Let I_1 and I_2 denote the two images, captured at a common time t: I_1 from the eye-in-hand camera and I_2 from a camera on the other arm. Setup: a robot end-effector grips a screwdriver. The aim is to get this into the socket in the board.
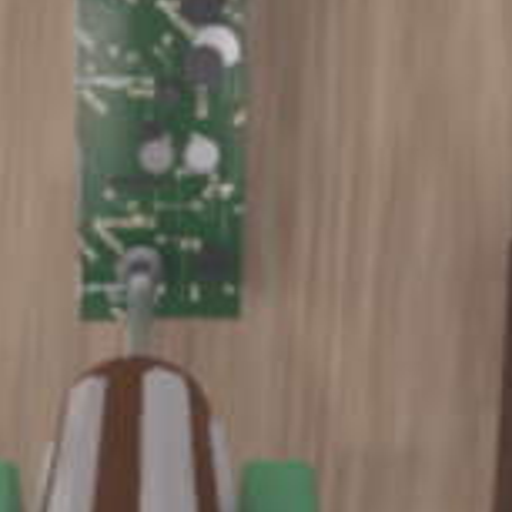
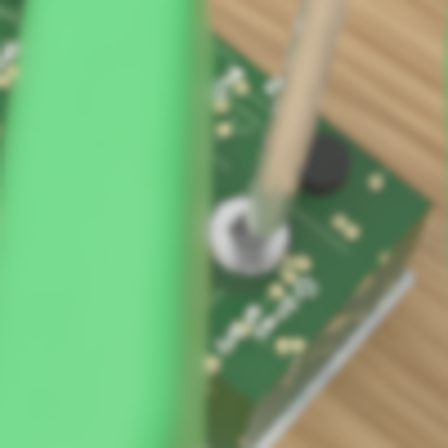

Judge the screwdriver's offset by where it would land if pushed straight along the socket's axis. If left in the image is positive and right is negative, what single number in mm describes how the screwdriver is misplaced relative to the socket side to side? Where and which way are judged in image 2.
-1.2 mm
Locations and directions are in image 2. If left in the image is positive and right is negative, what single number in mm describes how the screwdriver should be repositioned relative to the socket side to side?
+1.2 mm
